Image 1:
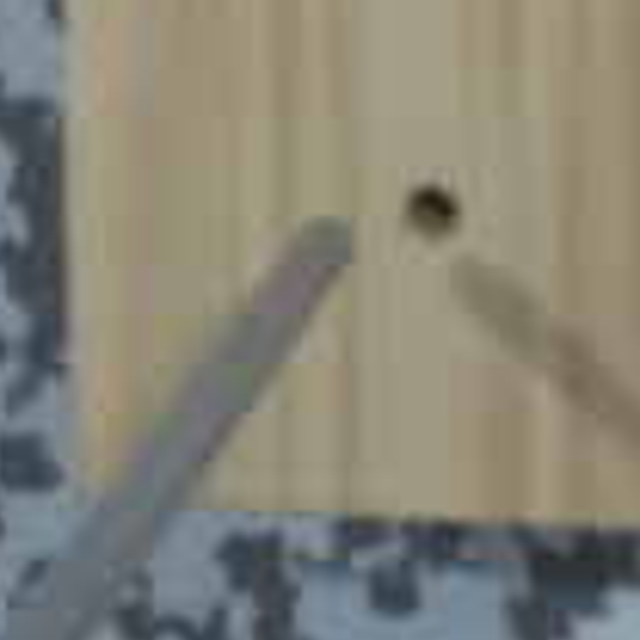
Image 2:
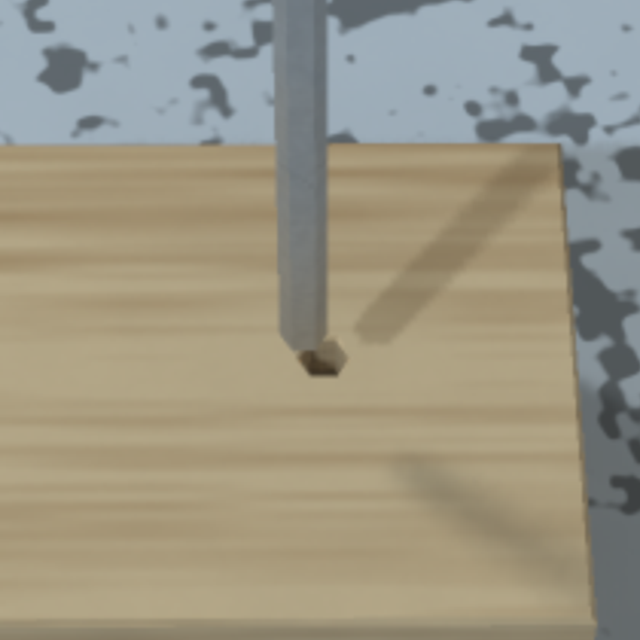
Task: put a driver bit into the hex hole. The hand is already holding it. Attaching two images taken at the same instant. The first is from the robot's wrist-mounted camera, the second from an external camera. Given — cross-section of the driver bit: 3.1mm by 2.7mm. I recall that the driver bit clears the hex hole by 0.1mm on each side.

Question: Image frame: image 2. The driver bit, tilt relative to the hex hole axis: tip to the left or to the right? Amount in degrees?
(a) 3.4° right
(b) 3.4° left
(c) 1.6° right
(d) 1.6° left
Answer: c

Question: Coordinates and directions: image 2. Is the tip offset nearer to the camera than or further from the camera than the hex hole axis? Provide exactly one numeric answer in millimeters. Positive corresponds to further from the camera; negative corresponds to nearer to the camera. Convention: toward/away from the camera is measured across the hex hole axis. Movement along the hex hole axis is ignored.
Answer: -3.6

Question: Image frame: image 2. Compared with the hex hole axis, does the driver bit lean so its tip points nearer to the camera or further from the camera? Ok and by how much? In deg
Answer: 0.1° further

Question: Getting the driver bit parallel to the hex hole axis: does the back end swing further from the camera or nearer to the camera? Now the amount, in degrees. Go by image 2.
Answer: 0.1° further
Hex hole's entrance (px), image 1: [430, 216]
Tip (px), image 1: [328, 241]
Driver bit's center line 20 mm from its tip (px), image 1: [212, 404]
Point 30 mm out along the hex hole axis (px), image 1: [275, 479]
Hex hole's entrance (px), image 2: [324, 356]
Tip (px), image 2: [303, 335]
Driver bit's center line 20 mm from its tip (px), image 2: [301, 147]
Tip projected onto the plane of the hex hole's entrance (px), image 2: [301, 401]
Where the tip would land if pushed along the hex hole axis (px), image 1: [366, 184]

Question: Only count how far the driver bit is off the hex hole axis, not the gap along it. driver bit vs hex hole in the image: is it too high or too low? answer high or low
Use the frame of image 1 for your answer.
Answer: high

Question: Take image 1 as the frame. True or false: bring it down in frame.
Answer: True
